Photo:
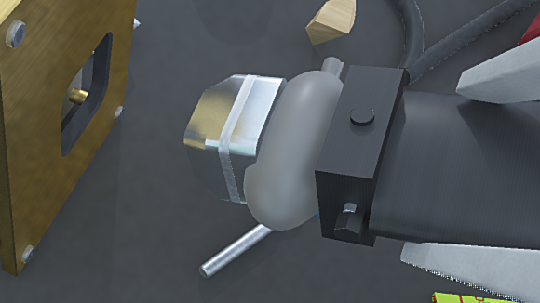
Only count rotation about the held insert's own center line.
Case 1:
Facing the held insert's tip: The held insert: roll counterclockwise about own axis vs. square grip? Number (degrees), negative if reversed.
24

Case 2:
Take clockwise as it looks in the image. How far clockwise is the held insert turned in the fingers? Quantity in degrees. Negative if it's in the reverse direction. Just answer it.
24
